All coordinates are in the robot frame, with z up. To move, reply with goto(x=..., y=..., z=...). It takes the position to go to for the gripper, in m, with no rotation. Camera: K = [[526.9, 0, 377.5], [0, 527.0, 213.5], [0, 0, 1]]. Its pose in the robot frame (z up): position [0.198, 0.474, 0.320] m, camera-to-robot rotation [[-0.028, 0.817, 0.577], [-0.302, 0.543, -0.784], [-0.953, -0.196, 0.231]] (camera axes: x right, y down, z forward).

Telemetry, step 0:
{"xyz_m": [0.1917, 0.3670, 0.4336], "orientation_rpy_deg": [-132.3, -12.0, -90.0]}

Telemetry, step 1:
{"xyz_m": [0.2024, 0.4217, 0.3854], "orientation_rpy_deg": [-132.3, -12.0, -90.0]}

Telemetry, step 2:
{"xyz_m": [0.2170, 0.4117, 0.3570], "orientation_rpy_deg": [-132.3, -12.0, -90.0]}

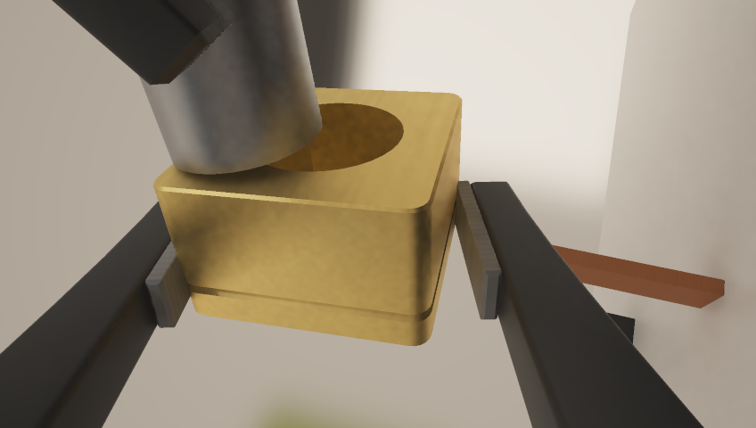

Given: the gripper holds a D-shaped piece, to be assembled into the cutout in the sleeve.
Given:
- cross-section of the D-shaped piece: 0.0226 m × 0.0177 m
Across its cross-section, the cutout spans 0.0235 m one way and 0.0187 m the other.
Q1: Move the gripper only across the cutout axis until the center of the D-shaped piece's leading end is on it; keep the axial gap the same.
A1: goto(x=0.2161, y=0.4068, z=0.3466)

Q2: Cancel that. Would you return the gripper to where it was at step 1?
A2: goto(x=0.2024, y=0.4217, z=0.3854)
